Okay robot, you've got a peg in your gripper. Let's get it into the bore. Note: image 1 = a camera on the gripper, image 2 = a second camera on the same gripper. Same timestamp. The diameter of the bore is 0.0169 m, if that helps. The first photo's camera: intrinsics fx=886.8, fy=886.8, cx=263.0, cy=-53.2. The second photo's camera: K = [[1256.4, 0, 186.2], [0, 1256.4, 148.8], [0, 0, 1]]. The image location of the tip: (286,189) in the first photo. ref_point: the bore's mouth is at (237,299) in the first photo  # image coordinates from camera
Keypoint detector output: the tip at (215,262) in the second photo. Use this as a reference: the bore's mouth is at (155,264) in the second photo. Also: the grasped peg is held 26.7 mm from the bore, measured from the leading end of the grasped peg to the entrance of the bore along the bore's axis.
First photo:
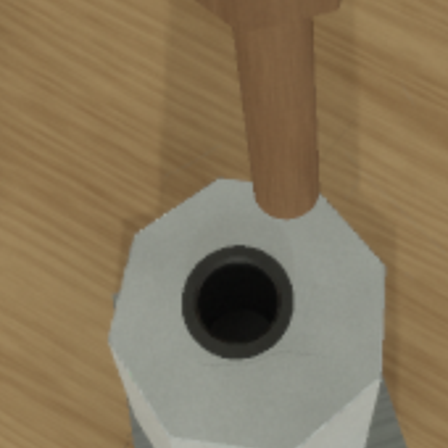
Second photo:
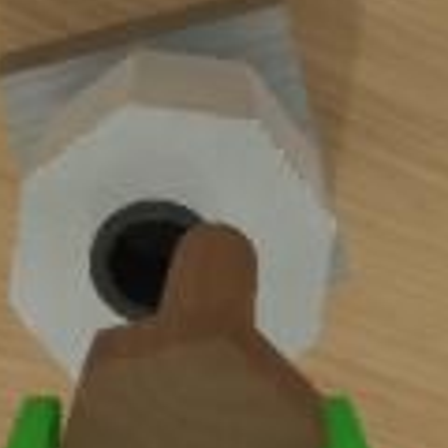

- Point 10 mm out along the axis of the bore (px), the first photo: (236,278)
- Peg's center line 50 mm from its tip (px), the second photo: (196,386)
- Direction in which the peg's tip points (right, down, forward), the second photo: [0.07, -0.20, 0.98]
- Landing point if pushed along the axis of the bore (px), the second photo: (213,208)
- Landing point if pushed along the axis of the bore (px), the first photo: (285,251)

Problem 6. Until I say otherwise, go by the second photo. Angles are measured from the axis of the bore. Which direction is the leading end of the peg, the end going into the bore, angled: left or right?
right

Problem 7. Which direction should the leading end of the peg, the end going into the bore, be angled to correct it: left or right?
left

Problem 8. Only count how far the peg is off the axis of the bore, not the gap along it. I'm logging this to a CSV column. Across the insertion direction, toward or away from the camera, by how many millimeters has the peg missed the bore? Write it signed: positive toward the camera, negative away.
10.8

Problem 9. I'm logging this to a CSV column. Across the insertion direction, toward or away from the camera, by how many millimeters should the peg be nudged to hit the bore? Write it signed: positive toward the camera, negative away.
-10.8

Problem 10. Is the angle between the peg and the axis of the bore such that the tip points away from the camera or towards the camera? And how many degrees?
Away, 4°

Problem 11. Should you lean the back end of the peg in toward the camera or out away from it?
away

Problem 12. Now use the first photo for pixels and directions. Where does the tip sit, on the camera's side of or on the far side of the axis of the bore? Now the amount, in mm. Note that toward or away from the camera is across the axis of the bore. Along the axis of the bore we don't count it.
Far side, 10.1 mm

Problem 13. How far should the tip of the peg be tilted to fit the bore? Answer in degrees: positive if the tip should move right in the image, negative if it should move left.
-3°

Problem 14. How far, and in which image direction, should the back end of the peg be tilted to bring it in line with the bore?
3° to the right
